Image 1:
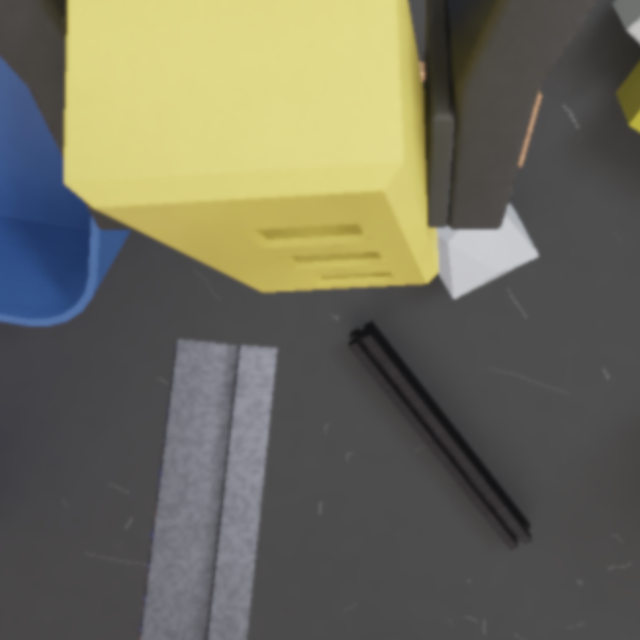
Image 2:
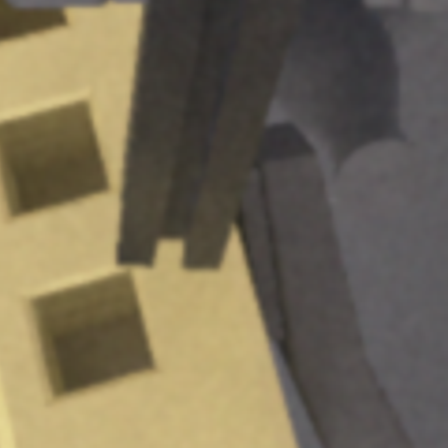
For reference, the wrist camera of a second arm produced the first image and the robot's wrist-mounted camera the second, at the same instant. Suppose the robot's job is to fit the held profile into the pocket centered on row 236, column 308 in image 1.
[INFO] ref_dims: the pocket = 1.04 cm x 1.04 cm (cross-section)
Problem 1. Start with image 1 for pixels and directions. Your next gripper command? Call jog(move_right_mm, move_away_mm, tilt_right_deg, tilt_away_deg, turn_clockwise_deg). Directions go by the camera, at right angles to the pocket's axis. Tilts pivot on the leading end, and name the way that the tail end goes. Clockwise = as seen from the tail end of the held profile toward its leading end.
jog(8.8, -8.0, 7, -1, -18)
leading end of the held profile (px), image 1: [224, 345]
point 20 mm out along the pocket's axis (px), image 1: [313, 438]
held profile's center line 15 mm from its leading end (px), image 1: [207, 491]
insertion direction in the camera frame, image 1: [-0.04, -0.97, 0.22]
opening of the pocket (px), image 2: [91, 331]
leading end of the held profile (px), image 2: [170, 218]
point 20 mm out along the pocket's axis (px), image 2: [69, 284]
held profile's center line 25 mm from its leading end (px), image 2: [188, 133]
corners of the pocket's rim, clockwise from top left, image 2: [28, 296], [130, 267], [155, 366], [51, 396]
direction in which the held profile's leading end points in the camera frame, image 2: [-0.20, 0.42, 0.88]
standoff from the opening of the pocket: 10.2 mm
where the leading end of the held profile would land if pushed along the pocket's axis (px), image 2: [177, 244]
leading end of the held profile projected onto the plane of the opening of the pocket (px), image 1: [223, 250]
